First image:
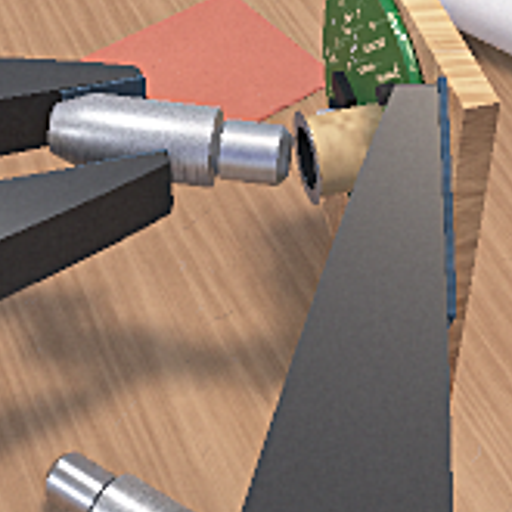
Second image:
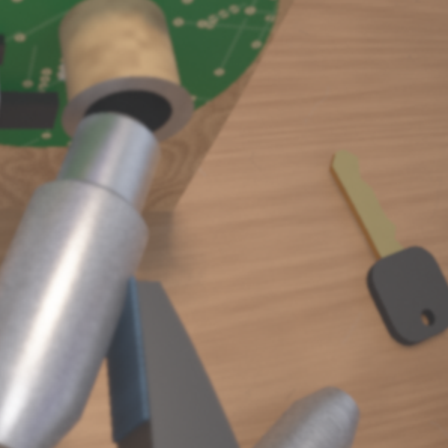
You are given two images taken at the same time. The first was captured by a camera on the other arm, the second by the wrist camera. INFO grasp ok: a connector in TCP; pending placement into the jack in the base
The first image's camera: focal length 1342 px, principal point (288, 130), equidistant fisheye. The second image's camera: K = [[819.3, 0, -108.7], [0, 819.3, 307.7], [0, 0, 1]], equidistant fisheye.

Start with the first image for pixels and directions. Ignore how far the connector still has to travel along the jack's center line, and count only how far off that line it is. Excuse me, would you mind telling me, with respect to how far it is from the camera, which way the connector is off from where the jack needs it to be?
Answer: Too far from the camera
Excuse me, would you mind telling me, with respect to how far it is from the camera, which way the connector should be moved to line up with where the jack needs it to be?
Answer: Nearer the camera
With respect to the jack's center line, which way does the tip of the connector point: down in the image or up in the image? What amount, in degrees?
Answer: down, 18 degrees
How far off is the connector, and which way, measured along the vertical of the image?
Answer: 0.8 mm toward the top
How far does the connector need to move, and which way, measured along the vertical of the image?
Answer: 0.8 mm toward the bottom
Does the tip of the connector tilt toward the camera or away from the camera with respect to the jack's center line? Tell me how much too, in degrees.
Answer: toward, 18 degrees
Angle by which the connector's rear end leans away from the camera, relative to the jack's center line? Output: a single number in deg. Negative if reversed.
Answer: 18
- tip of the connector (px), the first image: (289, 156)
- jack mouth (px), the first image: (306, 158)
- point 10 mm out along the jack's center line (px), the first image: (254, 168)
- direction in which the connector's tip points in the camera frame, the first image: [0.99, 0.12, -0.10]
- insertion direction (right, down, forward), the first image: [0.96, -0.18, 0.21]
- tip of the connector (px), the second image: (122, 133)
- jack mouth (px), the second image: (128, 115)
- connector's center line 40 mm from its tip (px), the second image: (11, 409)
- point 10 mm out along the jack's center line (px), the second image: (138, 180)
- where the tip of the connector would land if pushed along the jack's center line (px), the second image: (119, 115)
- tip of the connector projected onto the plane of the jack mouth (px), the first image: (304, 153)
